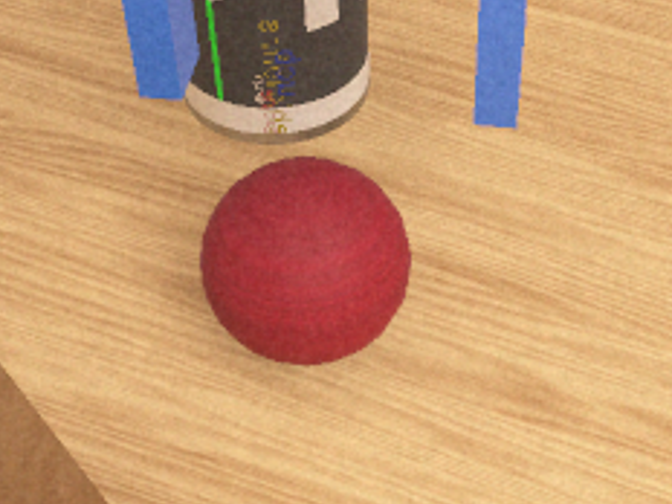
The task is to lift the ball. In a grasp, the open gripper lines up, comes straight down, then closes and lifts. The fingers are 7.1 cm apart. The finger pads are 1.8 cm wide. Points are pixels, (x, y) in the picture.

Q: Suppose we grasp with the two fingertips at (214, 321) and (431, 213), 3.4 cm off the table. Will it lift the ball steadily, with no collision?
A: Yes.
